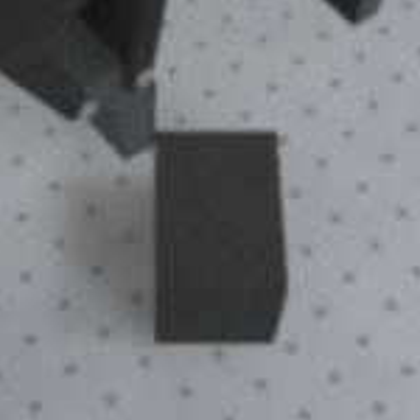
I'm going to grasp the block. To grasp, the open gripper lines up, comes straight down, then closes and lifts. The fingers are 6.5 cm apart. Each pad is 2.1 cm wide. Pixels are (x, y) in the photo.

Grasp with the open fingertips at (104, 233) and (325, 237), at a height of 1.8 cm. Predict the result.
It's held firmly, and lifts cleanly.
